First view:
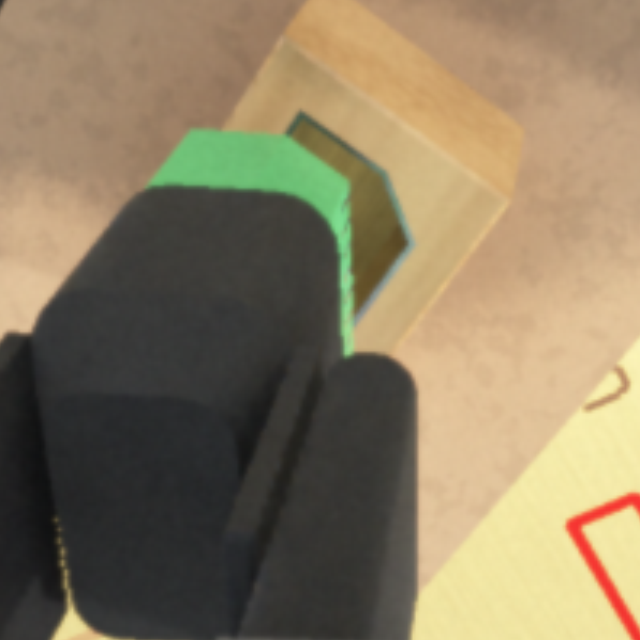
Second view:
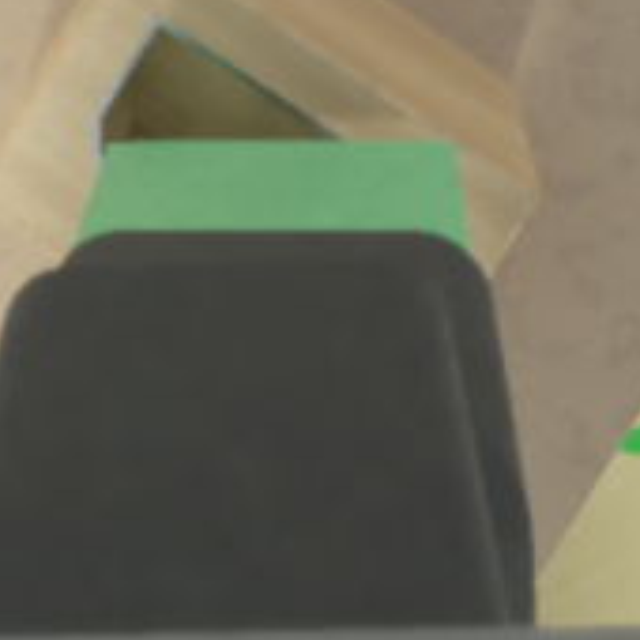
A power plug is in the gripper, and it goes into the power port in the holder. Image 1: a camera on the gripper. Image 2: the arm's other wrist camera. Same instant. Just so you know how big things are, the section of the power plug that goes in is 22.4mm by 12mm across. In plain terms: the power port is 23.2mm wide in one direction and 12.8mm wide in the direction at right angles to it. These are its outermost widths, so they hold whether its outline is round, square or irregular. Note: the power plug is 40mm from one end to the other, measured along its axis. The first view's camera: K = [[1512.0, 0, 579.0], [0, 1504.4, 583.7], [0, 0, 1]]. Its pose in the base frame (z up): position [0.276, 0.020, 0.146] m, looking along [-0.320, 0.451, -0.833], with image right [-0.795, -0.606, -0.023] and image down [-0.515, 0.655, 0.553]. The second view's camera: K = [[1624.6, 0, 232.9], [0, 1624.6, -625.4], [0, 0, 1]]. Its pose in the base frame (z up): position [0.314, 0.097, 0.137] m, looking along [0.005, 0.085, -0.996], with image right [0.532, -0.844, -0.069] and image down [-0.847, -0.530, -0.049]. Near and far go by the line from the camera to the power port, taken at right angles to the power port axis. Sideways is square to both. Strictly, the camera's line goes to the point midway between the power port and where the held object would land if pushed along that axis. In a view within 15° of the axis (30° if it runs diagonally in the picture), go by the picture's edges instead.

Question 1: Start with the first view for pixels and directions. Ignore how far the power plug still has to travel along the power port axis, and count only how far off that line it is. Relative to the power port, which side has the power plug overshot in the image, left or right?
Left

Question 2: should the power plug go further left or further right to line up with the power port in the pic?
further right

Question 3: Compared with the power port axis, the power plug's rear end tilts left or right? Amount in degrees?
0°

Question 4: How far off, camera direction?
2.1 mm too close to the camera.

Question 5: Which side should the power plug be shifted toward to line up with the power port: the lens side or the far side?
the far side

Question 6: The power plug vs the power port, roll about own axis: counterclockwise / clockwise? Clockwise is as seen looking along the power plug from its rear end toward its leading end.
counterclockwise

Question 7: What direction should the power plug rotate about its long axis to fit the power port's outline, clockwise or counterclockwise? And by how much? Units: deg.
clockwise, 34°
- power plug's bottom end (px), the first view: (278, 268)
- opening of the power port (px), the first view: (295, 270)
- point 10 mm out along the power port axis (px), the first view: (272, 317)
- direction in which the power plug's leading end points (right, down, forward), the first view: [0.02, -0.55, 0.83]
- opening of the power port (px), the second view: (251, 198)
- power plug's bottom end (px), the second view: (283, 234)
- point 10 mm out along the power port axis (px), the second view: (241, 271)
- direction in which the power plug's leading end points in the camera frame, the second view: [0.07, 0.05, 1.00]
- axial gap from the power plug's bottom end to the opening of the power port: 5.7 mm
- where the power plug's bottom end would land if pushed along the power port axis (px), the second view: (286, 194)
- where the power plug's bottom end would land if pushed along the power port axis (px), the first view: (290, 243)

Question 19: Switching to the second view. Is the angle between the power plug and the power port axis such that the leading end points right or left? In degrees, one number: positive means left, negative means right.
0
